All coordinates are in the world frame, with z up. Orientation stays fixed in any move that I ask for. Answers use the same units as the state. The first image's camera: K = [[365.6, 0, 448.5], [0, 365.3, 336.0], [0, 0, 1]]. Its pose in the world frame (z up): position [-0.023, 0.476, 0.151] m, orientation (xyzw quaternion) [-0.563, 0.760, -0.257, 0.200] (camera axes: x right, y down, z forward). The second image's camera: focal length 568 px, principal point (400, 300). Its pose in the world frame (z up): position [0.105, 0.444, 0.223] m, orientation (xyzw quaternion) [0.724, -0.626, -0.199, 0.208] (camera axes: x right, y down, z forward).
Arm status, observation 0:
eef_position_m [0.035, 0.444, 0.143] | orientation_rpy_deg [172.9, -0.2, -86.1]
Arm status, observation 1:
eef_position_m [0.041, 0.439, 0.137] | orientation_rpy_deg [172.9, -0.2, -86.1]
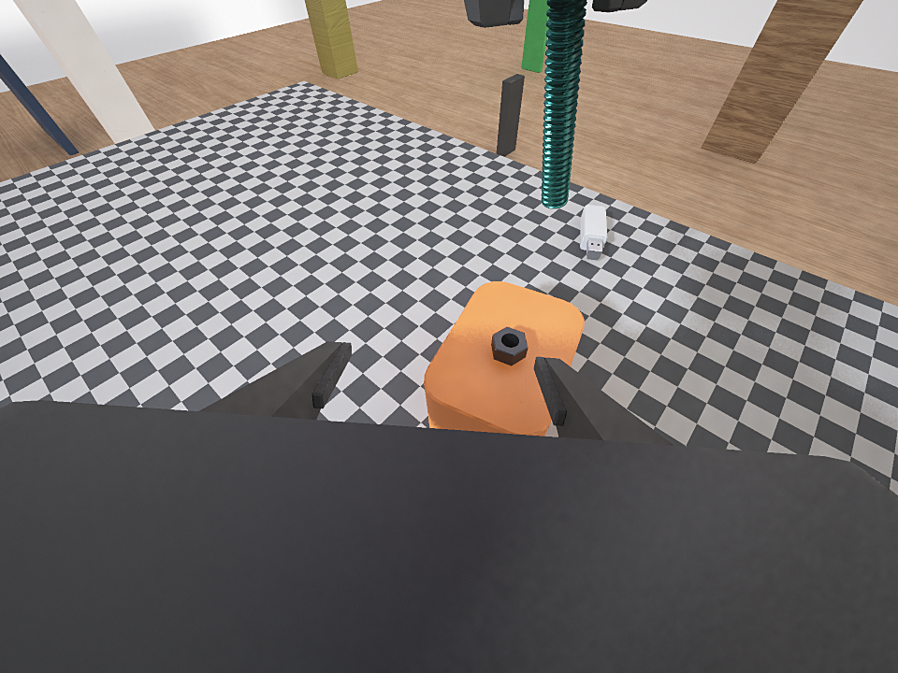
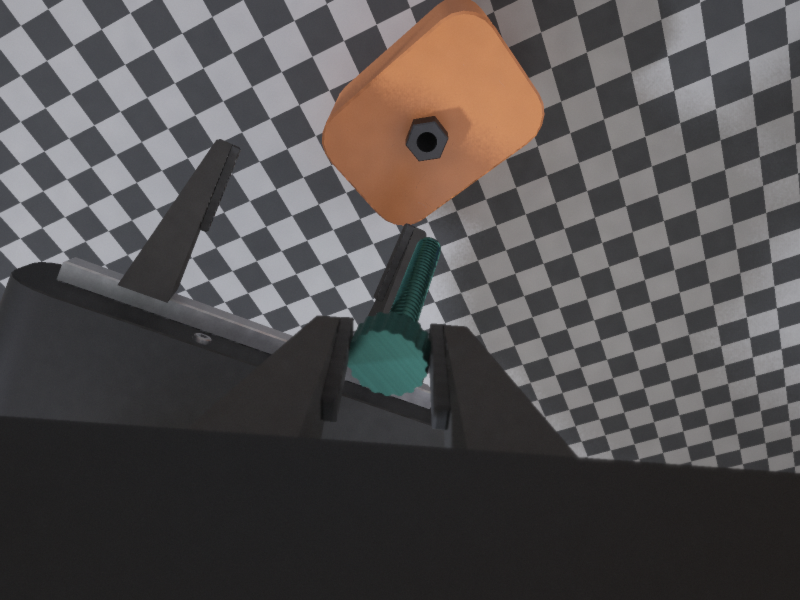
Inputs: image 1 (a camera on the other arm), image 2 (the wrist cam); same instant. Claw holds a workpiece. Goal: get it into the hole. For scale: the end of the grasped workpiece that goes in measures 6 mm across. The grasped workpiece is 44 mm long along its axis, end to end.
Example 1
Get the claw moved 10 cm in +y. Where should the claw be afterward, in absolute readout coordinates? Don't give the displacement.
[0.041, 0.539, 0.137]
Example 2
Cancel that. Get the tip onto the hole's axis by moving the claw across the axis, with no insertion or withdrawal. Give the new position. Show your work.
Now at [0.041, 0.439, 0.137]
Move by [0.006, 0.001, 0.000]
x: 0.041 + 0.006 = 0.047
y: 0.439 + 0.001 = 0.440
z: 0.137 + 0.000 = 0.137
=> [0.047, 0.440, 0.137]
